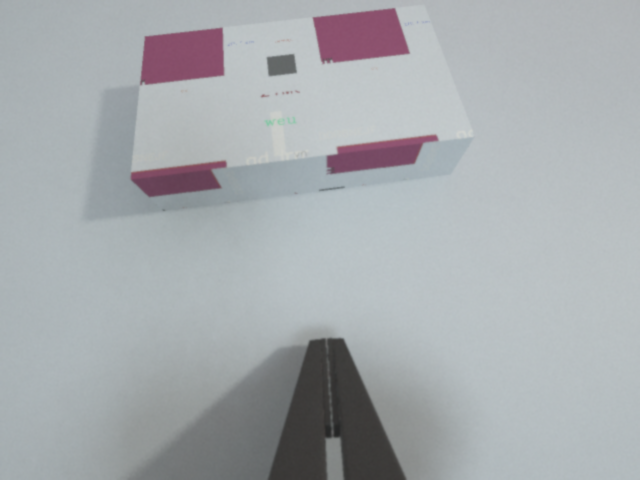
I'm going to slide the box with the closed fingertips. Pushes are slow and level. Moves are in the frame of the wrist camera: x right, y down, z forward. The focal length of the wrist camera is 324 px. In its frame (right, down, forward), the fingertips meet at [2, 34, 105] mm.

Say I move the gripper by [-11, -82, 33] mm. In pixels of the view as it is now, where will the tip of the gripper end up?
[298, 126]

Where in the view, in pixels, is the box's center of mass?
[297, 105]

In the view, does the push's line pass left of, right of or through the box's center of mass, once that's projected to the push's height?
Through it

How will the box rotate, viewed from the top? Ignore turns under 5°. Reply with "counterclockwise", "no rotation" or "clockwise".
no rotation
